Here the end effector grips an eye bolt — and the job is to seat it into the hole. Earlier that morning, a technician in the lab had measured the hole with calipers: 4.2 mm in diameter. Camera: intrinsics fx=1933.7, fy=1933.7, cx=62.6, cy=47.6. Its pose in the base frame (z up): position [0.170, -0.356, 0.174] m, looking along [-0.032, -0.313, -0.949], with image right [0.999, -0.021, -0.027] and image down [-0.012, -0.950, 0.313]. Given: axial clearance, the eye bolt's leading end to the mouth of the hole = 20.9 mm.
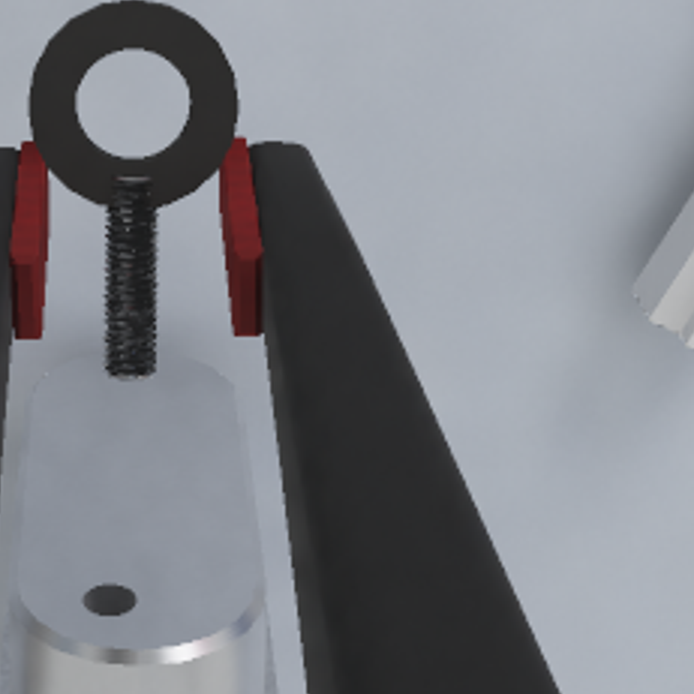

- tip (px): [129, 373]
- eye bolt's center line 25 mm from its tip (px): [133, 34]
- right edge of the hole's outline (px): [136, 599]
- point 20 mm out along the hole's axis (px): [106, 369]
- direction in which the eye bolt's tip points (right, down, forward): [-0.01, 0.99, 0.12]
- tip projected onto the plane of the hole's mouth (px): [132, 616]
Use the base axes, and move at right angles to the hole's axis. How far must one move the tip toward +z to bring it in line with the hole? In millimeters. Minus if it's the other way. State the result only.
-2.2
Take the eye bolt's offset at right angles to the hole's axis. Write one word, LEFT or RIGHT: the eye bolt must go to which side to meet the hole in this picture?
LEFT
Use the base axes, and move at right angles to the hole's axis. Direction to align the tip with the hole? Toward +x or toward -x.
-x
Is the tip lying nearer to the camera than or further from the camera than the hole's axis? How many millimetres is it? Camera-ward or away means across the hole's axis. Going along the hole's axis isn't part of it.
nearer, 2.2 mm
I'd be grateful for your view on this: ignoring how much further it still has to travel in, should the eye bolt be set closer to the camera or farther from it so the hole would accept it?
farther
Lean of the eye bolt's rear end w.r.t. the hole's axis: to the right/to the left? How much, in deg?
right, 1°
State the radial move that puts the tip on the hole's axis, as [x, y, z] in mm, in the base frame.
[-1.8, 0.0, -2.2]
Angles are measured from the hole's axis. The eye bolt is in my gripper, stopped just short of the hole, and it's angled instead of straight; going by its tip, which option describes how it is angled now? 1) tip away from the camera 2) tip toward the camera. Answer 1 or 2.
2
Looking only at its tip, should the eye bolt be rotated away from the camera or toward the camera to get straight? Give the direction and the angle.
Away from the camera, 11°
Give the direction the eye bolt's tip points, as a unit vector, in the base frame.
[-0.02, -0.98, 0.20]
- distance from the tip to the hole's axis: 2.8 mm
